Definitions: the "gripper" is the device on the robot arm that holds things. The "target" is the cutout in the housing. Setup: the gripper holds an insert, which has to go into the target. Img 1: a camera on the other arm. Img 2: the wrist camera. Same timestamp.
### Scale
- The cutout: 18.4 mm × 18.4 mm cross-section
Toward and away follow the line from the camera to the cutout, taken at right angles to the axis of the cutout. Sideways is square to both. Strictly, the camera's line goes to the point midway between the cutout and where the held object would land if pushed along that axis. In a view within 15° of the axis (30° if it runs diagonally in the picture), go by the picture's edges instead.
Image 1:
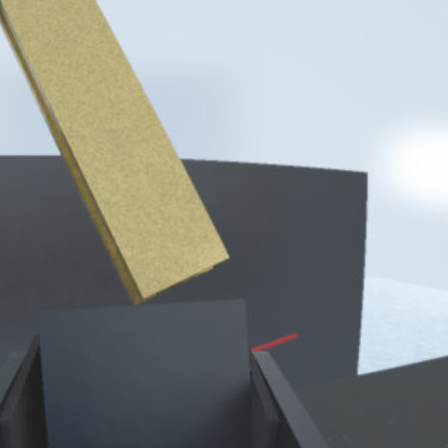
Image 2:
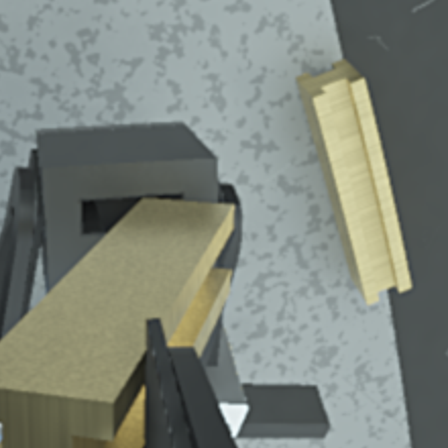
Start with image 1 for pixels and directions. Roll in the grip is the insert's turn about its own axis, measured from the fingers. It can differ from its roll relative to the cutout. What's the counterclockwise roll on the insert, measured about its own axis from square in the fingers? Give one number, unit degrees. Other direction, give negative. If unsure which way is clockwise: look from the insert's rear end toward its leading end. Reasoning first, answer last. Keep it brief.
Across its leading end, its midline runs from (138, 302) to (217, 264)
Square in the fingers, that would run from (138, 302) to (217, 264)
So it's rolled about 0°
=> 0

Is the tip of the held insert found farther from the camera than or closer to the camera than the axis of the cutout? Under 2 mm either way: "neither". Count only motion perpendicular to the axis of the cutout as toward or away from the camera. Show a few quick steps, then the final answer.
Image 1: leading end at (178, 283), cutout at (130, 309)
Image 2: leading end at (187, 245), cutout at (133, 246)
Let g be the gap along the axis, d the offset away from image 1's camera, and s the offset to the right in image 1
s ≈ 9.0 mm
In image 1 it looks 4.1 mm out along the axis: 1.0 g - 0.03 d = 4.1
In image 2 it looks 3.7 mm out along the axis: 0.36 g - 0.8 d + 0.48 s = 3.7
Solving: g = 4.2 mm, d = 2.7 mm
=> Farther

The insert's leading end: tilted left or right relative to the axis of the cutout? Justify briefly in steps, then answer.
Leading end at (178, 283)
50 mm back along its center line: (65, 54)
If it were straight, that would be at (161, 33)
The difference has a component of 96.4 px left
At about 5.09 px/mm, that's 96.4 / 5.09 = 18.9 mm
Its rear end leans asin(18.9 / 50) = 22° that way, so its leading end points right
=> Right

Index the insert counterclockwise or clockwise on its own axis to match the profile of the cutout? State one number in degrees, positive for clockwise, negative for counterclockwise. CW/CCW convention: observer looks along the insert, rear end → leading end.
-2

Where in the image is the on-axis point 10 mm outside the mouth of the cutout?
(126, 252)

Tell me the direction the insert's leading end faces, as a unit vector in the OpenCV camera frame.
[0.44, 0.90, 0.00]

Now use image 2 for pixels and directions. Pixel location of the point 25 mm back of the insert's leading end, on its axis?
(156, 289)

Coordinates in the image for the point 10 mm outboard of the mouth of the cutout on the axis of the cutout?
(141, 265)

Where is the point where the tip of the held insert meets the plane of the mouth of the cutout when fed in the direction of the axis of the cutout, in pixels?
(182, 237)

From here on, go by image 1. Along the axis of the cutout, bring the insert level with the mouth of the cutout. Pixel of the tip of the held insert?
(180, 306)
